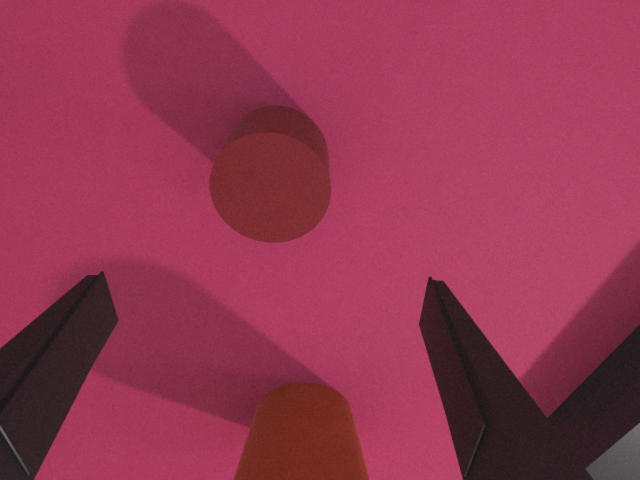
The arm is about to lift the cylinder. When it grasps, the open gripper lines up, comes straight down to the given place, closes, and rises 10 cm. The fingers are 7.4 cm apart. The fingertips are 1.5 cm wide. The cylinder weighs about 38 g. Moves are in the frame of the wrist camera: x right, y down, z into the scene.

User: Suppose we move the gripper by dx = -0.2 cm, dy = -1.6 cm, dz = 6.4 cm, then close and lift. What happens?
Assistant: A finger catches its edge, and pushes it aside.

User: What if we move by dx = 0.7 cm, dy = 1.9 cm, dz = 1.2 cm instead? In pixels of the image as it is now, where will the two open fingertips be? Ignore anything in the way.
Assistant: (161, 363) and (440, 366)

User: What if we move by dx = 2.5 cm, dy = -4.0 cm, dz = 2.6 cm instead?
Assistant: (237, 149) and (482, 154)
